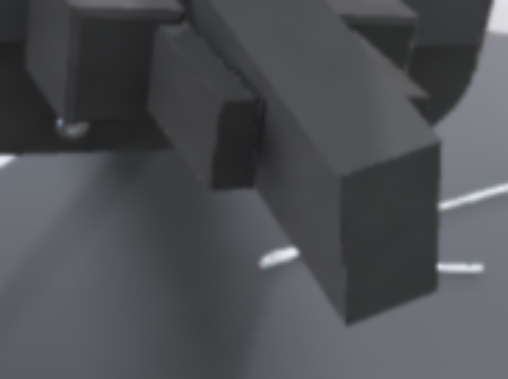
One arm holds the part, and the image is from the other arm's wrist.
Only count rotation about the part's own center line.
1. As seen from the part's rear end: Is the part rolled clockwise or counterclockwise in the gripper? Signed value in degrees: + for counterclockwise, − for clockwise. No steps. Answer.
-18.1
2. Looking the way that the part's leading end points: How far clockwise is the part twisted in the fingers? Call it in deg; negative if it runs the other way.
+18.1
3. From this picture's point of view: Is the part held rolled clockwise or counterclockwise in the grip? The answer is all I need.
counterclockwise
